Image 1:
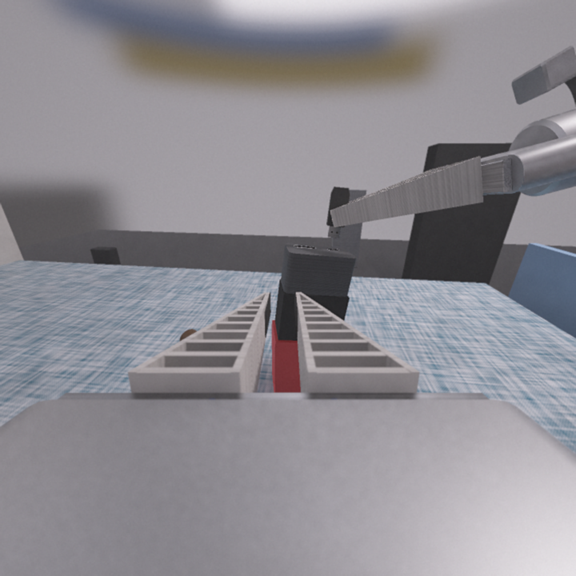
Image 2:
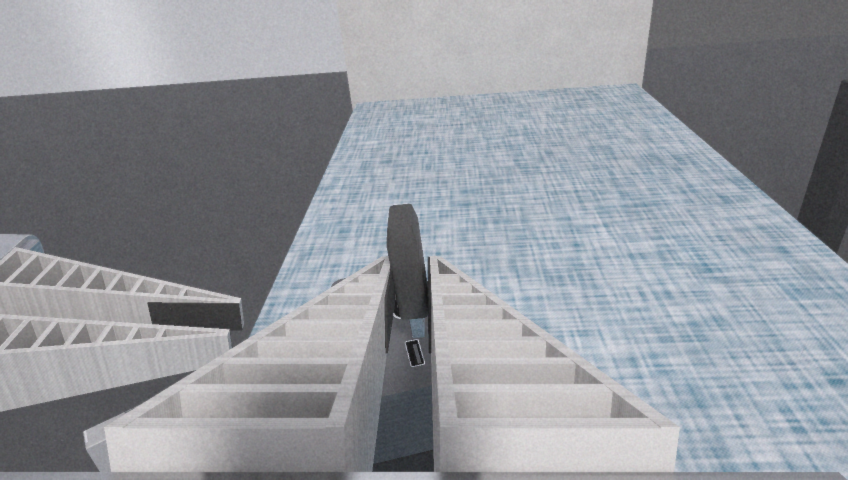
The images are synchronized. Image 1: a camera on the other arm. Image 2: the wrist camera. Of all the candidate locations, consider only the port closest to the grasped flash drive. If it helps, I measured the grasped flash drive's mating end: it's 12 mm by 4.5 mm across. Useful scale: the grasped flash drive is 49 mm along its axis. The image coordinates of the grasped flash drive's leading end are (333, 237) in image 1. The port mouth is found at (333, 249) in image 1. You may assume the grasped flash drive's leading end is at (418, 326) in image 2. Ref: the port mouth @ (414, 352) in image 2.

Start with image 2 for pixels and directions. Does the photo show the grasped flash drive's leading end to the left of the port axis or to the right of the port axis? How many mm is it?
2 mm right
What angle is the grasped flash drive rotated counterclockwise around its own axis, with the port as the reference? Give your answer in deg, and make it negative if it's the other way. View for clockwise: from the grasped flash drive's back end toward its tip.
-13
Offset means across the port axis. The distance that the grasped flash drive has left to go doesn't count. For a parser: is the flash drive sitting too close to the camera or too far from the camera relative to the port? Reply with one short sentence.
It is too far from the camera.
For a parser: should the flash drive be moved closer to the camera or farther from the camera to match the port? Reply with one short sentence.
It should be moved closer to the camera.
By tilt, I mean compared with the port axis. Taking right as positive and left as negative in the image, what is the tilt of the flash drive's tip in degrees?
3°
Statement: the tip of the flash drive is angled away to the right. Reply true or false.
true
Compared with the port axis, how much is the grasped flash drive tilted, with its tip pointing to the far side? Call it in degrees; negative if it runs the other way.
-2
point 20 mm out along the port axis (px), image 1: (336, 230)
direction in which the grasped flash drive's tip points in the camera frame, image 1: [-0.08, 0.90, 0.42]
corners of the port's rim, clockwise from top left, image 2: (405, 342), (417, 339), (424, 363), (411, 366)
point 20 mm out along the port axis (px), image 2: (411, 316)
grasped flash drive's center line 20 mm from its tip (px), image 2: (411, 285)
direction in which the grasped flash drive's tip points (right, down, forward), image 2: [0.12, 0.82, 0.57]
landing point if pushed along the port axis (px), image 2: (420, 348)
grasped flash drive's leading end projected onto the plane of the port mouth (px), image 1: (331, 248)
